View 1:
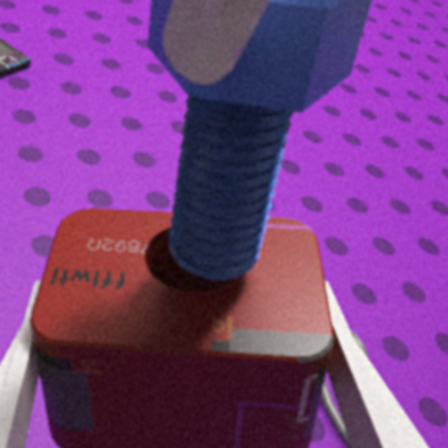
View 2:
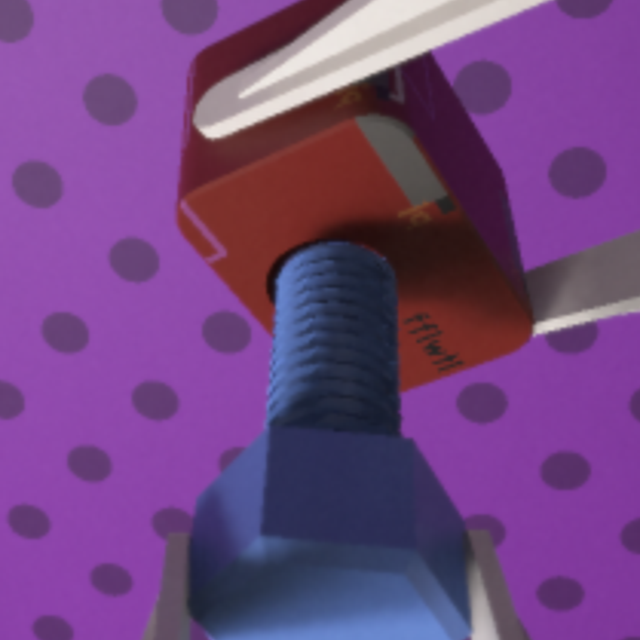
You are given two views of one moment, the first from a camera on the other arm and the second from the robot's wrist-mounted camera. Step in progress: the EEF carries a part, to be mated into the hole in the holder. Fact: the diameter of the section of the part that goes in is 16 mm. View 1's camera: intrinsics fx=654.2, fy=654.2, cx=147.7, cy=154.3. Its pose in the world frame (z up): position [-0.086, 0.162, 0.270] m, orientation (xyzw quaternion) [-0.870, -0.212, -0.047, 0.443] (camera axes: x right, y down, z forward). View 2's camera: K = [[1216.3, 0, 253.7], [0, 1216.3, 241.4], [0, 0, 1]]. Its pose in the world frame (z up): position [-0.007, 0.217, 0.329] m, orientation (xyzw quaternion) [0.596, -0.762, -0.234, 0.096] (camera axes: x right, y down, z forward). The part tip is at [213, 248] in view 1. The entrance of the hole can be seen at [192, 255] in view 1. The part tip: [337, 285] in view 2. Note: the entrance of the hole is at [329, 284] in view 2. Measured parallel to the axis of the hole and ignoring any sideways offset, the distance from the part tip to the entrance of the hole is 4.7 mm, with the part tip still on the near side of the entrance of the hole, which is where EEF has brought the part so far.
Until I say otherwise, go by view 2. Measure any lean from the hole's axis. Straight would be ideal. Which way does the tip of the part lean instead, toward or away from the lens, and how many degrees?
Away from the lens, 4.3°
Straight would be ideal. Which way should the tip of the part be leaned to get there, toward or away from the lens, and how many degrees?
Toward the lens, 4.3°
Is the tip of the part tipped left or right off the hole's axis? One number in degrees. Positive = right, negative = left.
3.2
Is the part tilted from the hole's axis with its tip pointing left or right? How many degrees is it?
3.2° right
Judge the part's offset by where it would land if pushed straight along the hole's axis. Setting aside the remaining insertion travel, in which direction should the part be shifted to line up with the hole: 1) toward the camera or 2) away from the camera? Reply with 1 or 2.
2
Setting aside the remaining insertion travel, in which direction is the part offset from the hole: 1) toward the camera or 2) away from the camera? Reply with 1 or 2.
1
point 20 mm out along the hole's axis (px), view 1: [194, 166]
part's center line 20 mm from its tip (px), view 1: [230, 153]
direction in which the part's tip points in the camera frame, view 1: [-0.08, 0.82, 0.57]
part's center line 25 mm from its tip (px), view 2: [332, 431]
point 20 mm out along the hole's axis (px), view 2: [335, 400]
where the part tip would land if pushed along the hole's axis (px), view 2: [336, 260]
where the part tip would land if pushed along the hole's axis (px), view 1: [212, 268]
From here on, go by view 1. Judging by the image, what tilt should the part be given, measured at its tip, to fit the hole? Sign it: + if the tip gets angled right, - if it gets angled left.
5.3°
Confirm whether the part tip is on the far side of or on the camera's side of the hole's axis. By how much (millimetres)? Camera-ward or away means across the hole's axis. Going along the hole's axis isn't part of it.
2.9 mm to the camera's side
